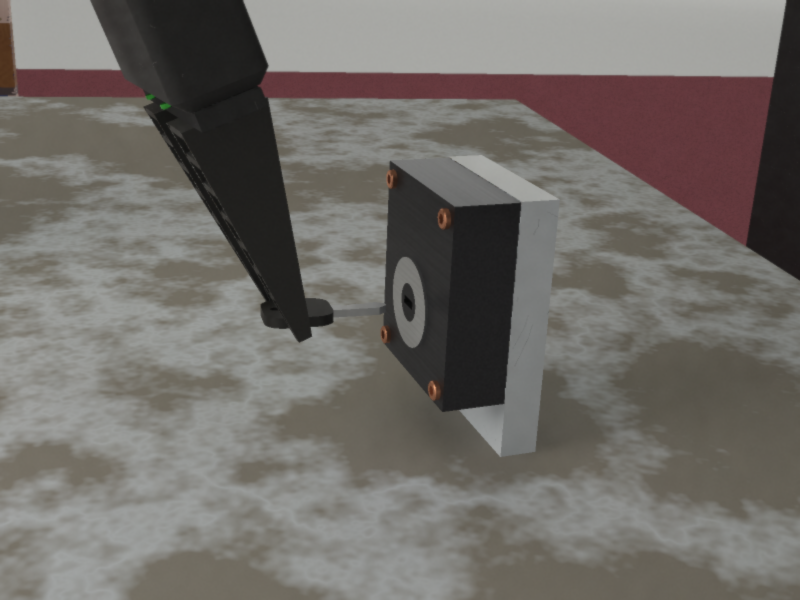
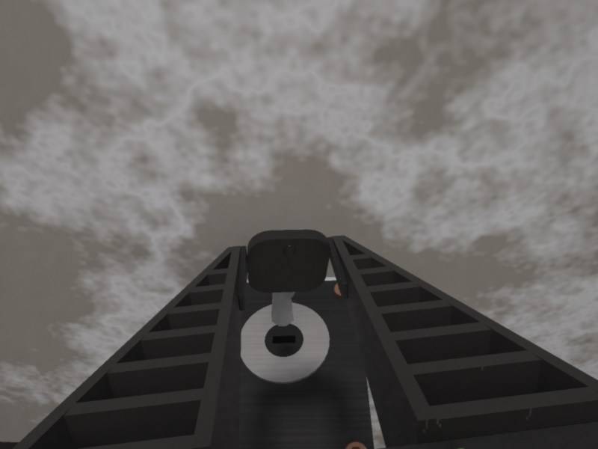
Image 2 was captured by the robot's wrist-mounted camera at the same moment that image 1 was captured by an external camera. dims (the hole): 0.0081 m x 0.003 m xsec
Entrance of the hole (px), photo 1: (408, 302)
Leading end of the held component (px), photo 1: (385, 307)
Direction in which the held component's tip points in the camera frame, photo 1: [0.97, -0.05, 0.23]
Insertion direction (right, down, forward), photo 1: [0.94, -0.08, 0.34]
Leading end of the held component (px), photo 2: (282, 322)
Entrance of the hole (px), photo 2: (284, 339)
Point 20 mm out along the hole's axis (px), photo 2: (280, 305)
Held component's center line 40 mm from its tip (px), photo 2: (289, 240)
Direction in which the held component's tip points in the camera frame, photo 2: [-0.08, 0.72, 0.69]
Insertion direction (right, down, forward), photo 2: [0.04, 0.72, 0.70]
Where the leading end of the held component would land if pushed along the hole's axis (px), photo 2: (284, 336)
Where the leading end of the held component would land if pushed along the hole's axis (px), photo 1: (408, 305)

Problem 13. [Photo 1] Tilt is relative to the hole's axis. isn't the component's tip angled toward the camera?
yes

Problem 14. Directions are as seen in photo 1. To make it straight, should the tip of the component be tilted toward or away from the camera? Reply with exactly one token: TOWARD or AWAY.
AWAY

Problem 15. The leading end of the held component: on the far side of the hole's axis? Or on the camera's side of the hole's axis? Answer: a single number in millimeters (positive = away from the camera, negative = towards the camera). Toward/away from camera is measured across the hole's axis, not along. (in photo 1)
0.4

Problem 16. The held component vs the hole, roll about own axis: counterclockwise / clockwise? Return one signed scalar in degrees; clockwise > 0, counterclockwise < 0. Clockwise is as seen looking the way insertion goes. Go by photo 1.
-6

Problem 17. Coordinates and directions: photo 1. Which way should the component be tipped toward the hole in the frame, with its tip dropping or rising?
rising

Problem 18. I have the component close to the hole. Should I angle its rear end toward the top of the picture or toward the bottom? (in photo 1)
Bottom

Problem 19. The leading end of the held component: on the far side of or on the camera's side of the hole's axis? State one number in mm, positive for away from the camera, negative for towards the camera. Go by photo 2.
1.2

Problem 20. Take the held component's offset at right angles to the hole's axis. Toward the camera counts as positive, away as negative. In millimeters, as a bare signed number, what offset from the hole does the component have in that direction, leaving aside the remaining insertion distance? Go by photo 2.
-1.2
